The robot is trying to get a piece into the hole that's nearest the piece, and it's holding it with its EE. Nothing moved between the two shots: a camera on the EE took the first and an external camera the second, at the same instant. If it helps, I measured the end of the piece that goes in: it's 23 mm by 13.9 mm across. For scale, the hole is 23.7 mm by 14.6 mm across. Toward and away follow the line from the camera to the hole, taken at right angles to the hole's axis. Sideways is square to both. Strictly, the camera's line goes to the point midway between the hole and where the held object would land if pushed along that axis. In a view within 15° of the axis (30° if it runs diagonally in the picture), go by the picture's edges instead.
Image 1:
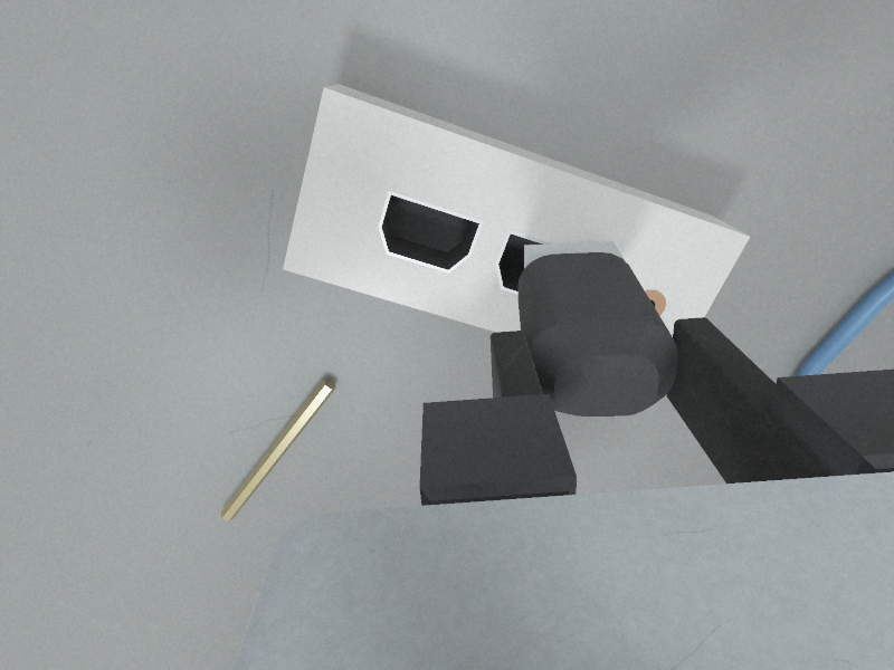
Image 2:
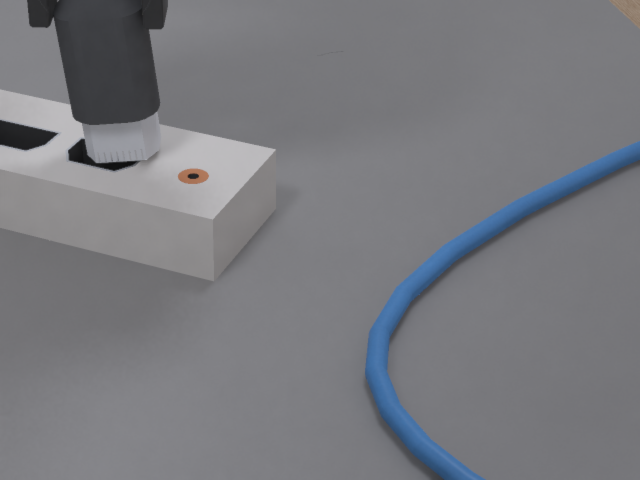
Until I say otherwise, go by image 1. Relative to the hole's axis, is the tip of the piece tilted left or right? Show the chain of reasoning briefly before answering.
Tip at (567, 267)
50 mm back along its center line: (599, 365)
If it were straight, that would be at (625, 358)
The difference has a component of 26.6 px left
At about 5.53 px/mm, that's 26.6 / 5.53 = 4.8 mm
Its tail end leans asin(4.8 / 50) = 6° that way, so its tip points right
So: Right
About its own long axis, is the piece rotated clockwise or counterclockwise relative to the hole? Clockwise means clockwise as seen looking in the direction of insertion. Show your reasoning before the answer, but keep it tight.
Across its tip, its midline runs from (524, 269) to (611, 266)
Matched to the hole, that would run from (527, 253) to (607, 281)
So it's rolled about 22° counterclockwise
So: Counterclockwise
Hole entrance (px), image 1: (541, 271)
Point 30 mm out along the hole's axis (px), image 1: (565, 318)
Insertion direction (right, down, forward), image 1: [-0.03, -0.41, 0.91]
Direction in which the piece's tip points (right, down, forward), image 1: [0.06, -0.44, 0.90]
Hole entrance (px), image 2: (102, 155)
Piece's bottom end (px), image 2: (123, 150)
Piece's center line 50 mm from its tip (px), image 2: (99, 8)
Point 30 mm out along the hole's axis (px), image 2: (97, 71)
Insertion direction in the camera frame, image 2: [-0.02, 0.84, 0.54]
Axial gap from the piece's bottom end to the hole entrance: 1.3 mm
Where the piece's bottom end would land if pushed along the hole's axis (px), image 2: (124, 154)
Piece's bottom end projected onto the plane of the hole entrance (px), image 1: (566, 266)
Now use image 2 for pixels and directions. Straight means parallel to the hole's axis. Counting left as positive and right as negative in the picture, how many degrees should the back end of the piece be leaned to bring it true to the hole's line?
-6°
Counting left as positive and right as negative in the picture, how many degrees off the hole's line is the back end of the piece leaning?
6°
